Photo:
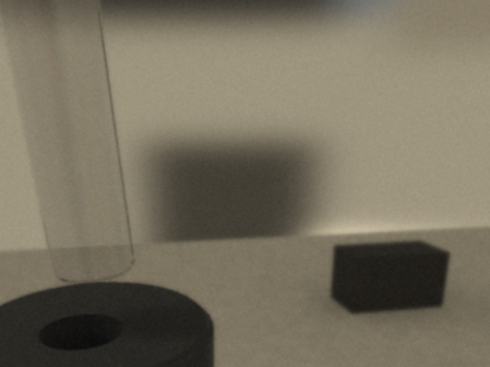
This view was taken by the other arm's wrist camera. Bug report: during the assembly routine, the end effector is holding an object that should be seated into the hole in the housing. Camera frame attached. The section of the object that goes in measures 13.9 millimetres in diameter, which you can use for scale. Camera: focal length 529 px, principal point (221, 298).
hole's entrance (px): (81, 330)
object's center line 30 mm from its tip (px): (62, 82)
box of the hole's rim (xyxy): [38, 314, 123, 350]
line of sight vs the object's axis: 69.8 degrees
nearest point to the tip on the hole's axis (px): (75, 276)

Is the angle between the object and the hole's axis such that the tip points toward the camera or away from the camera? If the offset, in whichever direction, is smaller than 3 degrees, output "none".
none

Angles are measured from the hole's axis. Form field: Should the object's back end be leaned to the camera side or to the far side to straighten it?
The back end should be leaned 1.6° to the far side.

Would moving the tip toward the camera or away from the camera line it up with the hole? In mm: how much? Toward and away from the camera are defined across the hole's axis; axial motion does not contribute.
toward, 2.6 mm

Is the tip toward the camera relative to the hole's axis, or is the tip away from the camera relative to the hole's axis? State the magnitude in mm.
away, 2.6 mm

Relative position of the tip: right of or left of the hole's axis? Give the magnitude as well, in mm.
right, 3.3 mm
